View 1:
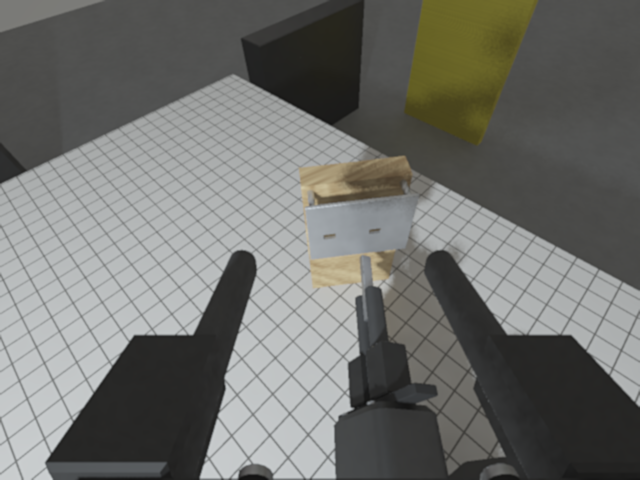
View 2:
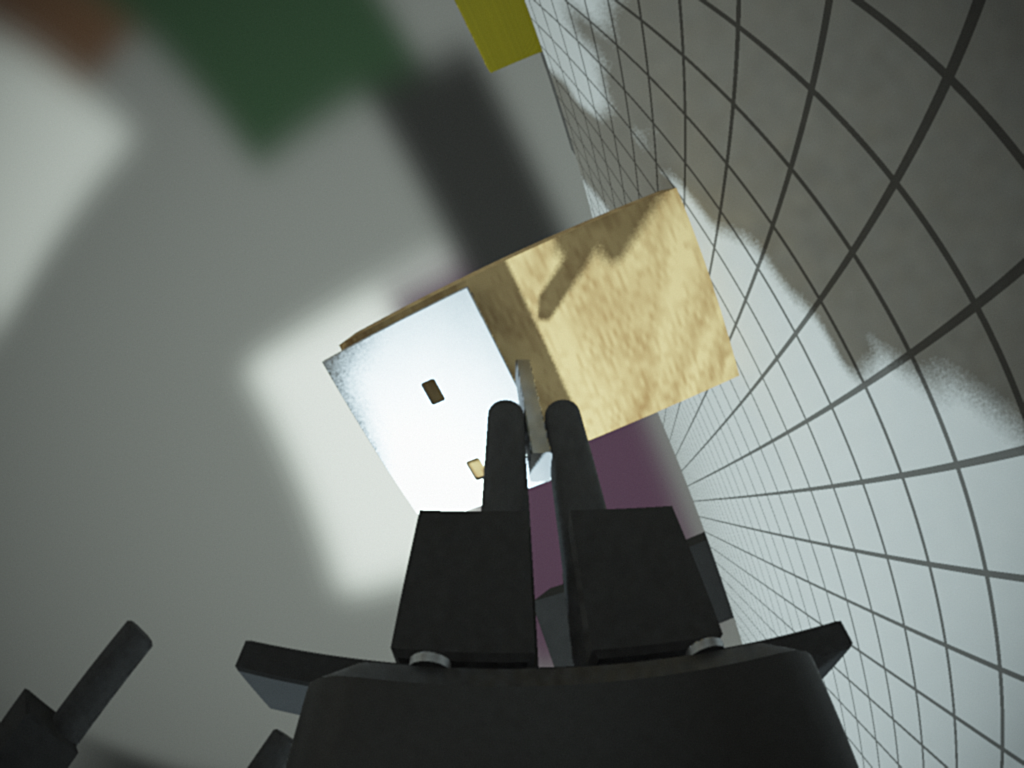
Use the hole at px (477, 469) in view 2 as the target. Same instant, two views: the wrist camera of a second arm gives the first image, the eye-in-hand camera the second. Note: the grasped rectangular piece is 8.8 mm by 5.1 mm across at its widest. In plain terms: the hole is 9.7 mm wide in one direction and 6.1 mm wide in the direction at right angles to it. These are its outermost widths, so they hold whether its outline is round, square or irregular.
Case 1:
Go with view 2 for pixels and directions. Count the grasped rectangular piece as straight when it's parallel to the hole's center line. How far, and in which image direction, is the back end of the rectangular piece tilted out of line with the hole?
6° to the right
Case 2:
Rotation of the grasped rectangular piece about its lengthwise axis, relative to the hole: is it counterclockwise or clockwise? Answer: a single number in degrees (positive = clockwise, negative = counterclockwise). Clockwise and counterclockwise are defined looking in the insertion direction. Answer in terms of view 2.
26
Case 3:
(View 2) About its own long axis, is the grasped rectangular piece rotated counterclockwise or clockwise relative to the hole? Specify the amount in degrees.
clockwise, 26°
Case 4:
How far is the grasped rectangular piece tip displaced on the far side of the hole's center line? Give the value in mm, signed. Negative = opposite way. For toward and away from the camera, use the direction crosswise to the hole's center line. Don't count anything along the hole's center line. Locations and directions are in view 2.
-43.2
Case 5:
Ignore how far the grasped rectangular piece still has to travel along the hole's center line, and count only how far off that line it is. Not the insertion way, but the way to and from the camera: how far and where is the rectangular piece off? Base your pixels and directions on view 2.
43.2 mm too close to the camera
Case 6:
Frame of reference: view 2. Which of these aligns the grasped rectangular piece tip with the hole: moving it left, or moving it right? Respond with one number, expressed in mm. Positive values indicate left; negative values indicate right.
11.6
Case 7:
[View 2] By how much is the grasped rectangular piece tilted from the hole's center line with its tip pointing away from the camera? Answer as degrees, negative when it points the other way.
-4
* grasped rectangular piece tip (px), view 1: x=364, y=257
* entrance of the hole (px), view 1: x=329, y=236
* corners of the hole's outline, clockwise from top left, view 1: x=323, y=234, x=335, y=233, x=335, y=238, x=323, y=239
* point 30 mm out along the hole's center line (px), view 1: x=335, y=268
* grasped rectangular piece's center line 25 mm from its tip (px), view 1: x=367, y=283
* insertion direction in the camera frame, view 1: [-0.12, -0.78, 0.61]
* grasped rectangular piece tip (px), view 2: x=522, y=370
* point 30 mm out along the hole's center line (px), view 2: x=468, y=515
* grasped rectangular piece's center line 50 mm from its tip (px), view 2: x=537, y=451
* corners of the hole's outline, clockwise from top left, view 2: x=464, y=462, x=478, y=456, x=489, y=476, x=476, y=481
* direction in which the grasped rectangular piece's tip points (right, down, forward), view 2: [-0.05, -0.44, 0.90]
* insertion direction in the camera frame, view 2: [0.05, -0.36, 0.93]
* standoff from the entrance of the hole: 0.7 mm
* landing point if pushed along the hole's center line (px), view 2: x=522, y=370
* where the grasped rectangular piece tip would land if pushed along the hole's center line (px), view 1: x=364, y=256
